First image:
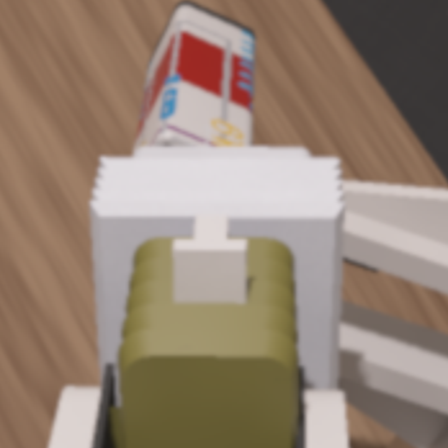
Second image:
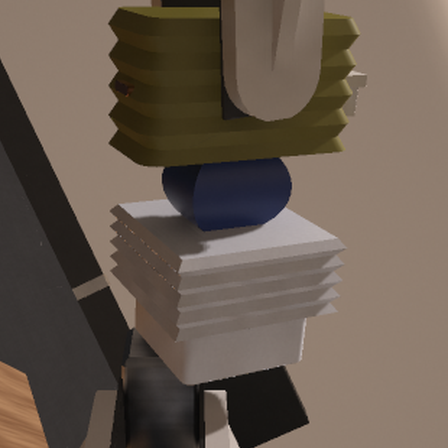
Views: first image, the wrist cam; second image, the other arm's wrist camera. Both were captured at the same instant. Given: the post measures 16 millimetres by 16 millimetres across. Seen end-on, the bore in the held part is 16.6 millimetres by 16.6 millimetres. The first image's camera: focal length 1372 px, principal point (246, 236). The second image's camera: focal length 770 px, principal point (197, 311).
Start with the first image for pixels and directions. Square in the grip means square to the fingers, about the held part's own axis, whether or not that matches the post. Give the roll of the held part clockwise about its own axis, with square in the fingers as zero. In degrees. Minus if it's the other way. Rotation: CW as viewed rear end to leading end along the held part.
0
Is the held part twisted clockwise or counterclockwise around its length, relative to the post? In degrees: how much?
Counterclockwise, 26°
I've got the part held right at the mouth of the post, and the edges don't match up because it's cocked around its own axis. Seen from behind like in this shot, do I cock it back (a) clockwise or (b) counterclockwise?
a
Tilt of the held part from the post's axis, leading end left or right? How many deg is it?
0°
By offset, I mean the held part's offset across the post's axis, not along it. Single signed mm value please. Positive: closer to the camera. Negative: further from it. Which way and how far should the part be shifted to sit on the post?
-9.9
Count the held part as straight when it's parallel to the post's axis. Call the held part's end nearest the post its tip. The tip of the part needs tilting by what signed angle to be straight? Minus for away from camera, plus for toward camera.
+3°
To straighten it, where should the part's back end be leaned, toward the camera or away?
It should be leaned away from the camera.
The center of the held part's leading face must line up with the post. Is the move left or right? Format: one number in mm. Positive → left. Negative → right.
6.3
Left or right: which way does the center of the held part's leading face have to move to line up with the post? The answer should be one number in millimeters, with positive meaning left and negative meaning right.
6.3
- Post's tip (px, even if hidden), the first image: (178, 271)
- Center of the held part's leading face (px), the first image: (222, 225)
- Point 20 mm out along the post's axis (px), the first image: (170, 346)
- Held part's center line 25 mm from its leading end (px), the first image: (218, 310)
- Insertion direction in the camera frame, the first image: [0.02, -0.53, 0.85]
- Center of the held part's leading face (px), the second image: (215, 343)
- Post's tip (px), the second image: (161, 341)
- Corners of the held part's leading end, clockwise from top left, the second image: (132, 326), (241, 307), (304, 362), (184, 387)
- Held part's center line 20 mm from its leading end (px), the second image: (221, 255)
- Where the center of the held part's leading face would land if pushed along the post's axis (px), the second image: (215, 347)
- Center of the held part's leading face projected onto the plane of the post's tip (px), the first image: (223, 222)
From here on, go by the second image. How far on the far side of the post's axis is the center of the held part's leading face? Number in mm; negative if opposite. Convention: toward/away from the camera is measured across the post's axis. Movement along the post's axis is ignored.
-2.6
